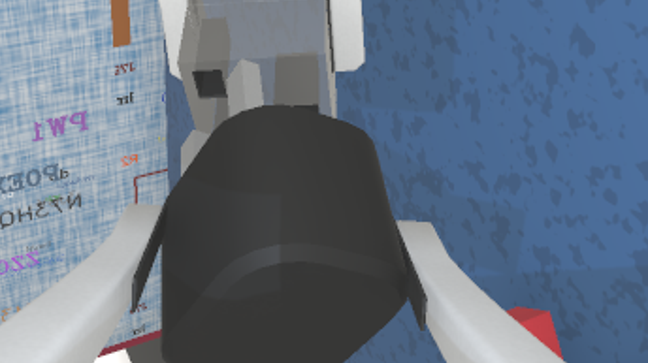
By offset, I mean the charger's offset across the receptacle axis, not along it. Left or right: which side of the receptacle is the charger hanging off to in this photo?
left
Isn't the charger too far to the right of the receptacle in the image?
No
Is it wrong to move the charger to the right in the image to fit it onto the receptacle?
No
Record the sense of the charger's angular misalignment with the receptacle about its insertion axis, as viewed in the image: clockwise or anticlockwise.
clockwise
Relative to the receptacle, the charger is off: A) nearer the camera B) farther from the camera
A
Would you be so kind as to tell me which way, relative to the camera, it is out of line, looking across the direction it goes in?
Toward the camera
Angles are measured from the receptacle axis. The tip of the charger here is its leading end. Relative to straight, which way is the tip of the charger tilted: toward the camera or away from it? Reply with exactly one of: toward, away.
away
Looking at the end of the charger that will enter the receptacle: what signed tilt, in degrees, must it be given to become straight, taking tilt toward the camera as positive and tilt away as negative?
2°
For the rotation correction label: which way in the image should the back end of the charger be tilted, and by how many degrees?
Left, 8°
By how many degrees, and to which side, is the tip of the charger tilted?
8° to the left
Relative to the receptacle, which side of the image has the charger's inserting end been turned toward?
Left
